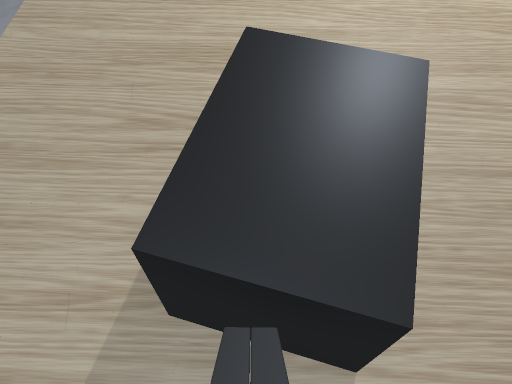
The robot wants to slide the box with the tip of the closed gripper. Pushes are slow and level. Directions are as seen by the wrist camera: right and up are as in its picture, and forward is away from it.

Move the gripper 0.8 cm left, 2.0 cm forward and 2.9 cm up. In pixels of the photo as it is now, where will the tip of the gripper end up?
(230, 248)

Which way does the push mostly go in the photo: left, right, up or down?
up

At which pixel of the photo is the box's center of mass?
(297, 189)

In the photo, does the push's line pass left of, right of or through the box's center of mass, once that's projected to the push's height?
Left of it

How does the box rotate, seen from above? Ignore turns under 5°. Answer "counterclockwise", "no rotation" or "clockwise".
clockwise
